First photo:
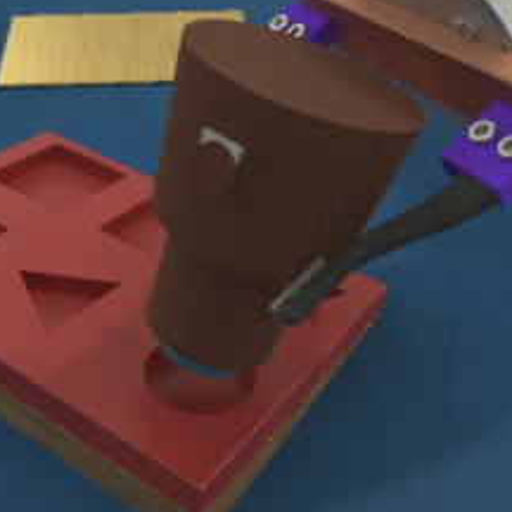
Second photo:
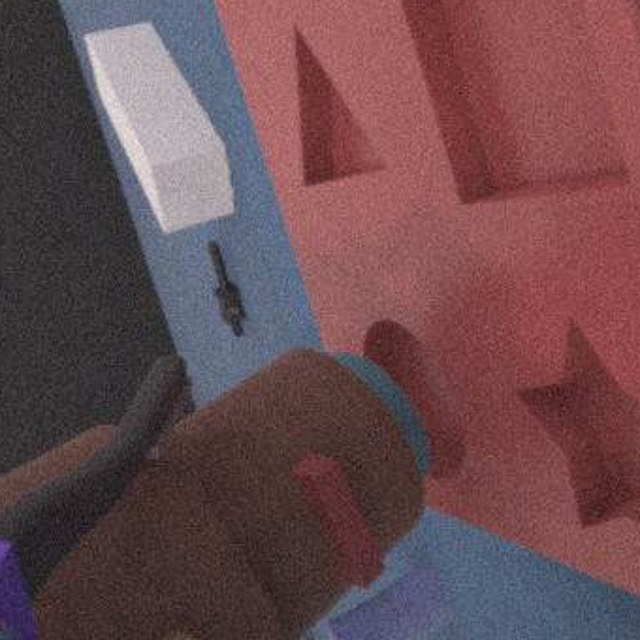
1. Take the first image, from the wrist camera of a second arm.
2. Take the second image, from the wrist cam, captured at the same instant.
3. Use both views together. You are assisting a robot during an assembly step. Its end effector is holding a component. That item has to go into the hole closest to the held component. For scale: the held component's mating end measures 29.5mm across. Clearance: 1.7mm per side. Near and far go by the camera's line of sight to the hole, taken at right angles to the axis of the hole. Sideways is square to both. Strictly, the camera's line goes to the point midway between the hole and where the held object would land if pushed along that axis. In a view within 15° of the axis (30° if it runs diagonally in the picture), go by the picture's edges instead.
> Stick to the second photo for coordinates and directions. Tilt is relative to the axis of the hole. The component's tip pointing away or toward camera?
away

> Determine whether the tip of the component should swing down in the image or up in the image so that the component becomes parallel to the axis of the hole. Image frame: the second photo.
Down

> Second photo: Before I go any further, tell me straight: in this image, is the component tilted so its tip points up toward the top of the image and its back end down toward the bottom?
Yes

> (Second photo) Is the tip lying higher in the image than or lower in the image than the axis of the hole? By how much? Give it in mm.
0.2 mm higher

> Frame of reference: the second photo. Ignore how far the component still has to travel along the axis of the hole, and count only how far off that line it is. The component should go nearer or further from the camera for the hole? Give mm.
Further, 2.3 mm.
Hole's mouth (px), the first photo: (200, 372)
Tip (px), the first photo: (204, 343)
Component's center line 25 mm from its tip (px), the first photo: (231, 272)
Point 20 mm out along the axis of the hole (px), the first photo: (206, 320)
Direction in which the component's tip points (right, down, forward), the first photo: [-0.29, 0.75, 0.60]
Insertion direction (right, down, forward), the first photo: [-0.10, 0.74, 0.67]
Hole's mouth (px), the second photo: (410, 400)
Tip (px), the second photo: (372, 419)
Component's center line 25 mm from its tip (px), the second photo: (264, 506)
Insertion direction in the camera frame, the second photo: [0.77, -0.28, 0.57]
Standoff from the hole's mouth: 9.5 mm
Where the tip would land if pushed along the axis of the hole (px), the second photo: (414, 397)
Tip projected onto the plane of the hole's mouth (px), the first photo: (201, 367)

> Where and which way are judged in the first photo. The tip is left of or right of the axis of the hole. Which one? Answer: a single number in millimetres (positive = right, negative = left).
0.3
